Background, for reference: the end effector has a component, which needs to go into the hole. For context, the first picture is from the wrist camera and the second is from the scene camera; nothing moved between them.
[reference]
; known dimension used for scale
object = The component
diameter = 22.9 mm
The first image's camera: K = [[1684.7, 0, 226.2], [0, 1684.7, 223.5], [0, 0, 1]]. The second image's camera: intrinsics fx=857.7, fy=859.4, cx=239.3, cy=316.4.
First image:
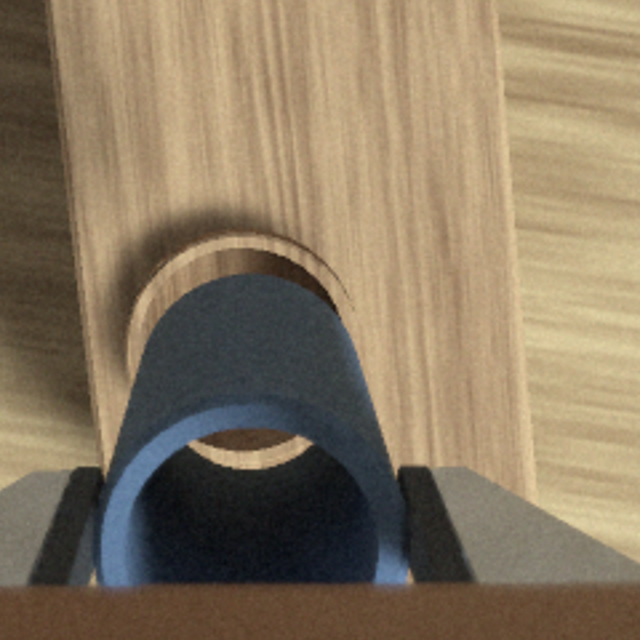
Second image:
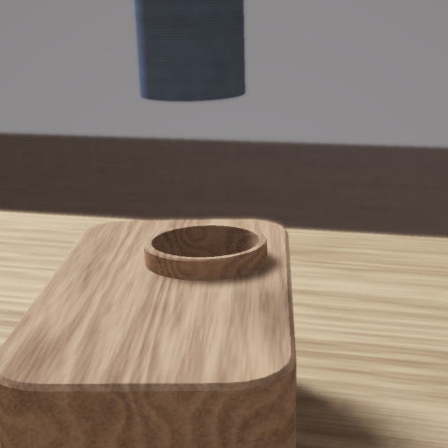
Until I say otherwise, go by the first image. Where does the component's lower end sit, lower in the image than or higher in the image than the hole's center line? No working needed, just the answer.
higher

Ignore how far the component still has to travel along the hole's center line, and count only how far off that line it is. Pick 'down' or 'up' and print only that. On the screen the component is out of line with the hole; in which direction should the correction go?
down

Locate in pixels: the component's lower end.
[249, 383]

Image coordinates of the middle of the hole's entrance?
[242, 350]

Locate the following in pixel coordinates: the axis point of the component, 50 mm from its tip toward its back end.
[251, 535]

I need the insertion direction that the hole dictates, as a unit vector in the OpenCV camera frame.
[0.01, -0.13, 0.99]

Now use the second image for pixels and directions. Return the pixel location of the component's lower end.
[192, 94]

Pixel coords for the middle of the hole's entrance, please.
[205, 240]

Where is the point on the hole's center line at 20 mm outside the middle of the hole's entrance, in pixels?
[202, 156]

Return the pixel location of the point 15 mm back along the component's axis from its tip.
[189, 21]

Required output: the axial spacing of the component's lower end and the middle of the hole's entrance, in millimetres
34 mm

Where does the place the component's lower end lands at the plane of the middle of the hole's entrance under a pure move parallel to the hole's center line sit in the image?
[199, 245]

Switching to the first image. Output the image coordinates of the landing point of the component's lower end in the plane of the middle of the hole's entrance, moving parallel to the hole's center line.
[249, 320]

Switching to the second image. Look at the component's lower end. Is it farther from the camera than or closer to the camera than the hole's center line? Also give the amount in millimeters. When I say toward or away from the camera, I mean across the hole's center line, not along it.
closer, 3 mm

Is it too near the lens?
Yes
